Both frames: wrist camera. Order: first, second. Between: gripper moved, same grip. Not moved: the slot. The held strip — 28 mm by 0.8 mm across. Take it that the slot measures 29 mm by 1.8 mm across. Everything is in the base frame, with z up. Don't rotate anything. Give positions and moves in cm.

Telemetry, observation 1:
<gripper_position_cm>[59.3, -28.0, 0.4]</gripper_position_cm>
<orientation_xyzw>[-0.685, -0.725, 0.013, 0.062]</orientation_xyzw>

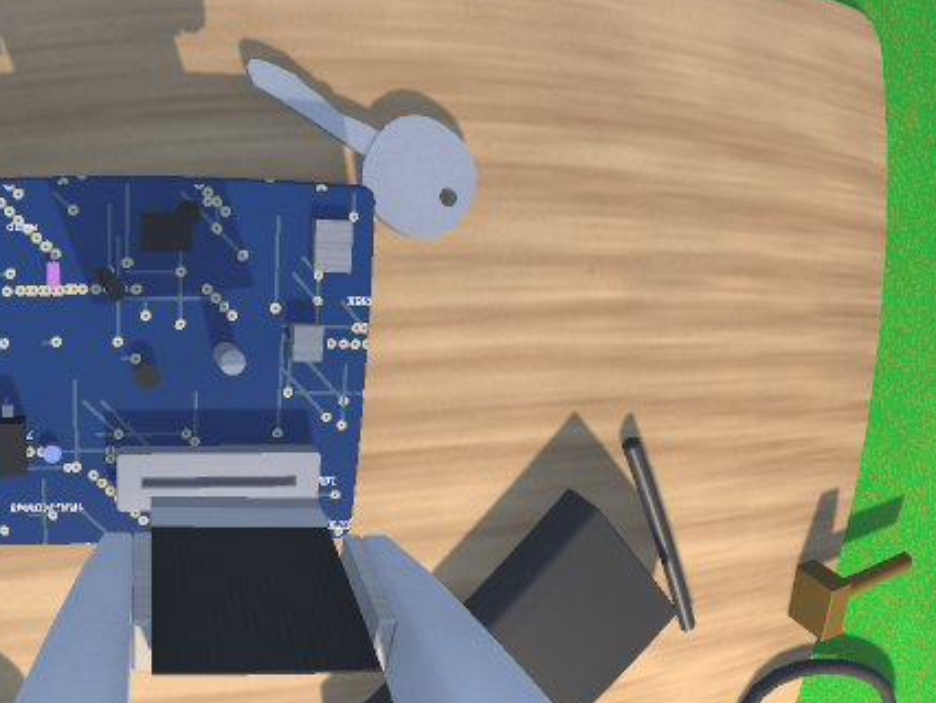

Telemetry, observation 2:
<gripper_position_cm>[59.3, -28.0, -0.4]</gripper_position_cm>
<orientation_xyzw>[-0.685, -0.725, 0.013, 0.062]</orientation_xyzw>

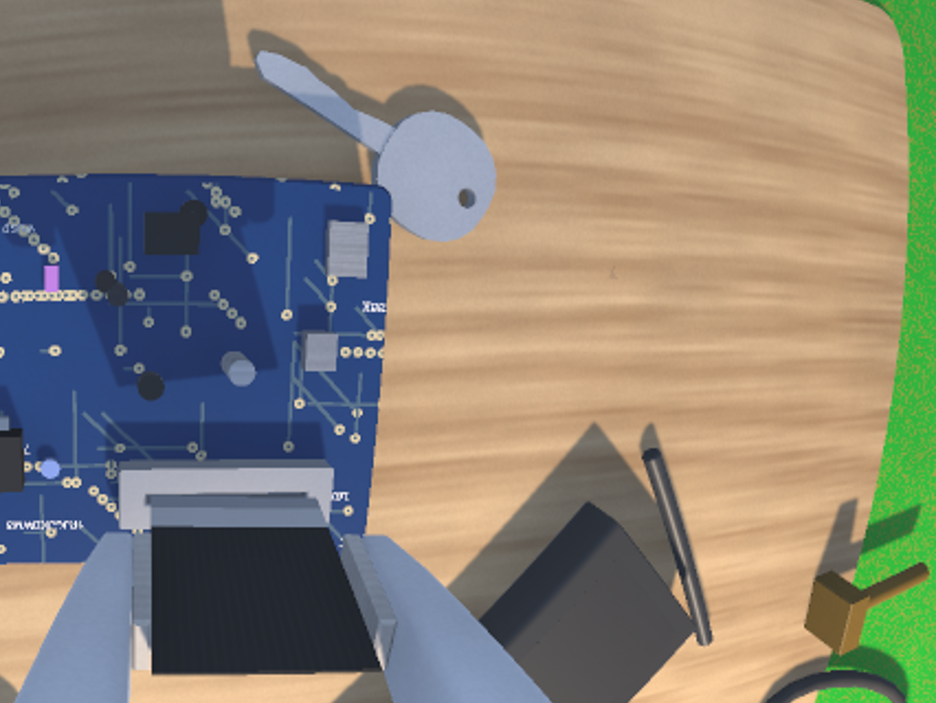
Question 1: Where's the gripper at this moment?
[59.3, -28.0, -0.4]
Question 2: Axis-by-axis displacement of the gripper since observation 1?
[0.0, 0.0, -0.8]
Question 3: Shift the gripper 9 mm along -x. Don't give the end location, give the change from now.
[-0.9, 0.0, 0.0]
